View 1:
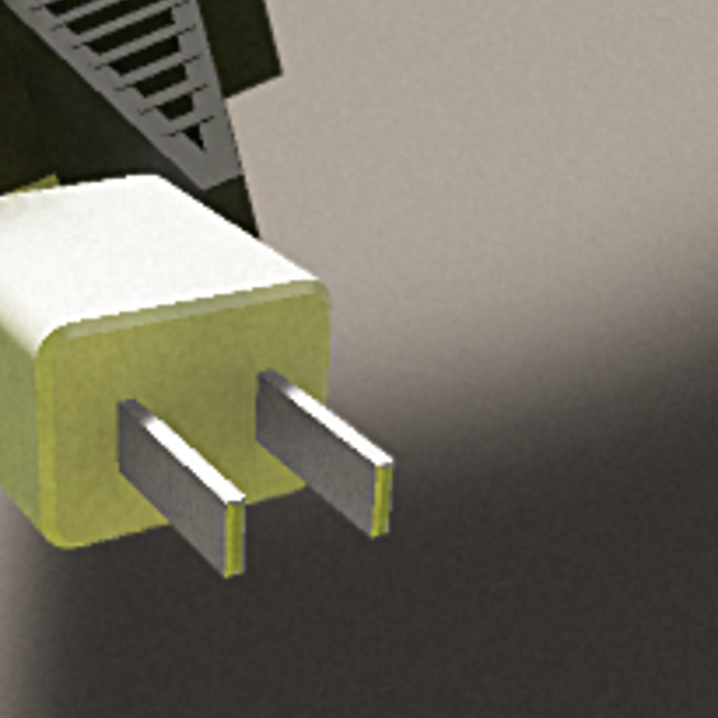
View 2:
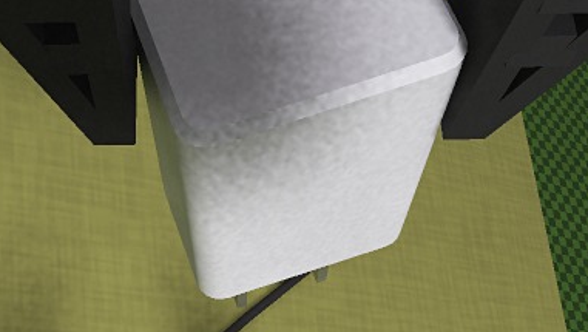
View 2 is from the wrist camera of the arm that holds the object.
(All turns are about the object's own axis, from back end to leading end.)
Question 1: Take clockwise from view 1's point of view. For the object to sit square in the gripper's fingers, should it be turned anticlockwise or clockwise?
Anticlockwise
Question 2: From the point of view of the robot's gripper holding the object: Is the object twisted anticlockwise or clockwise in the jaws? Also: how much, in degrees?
Anticlockwise, 17°
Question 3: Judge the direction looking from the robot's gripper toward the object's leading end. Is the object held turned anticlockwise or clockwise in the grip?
Anticlockwise
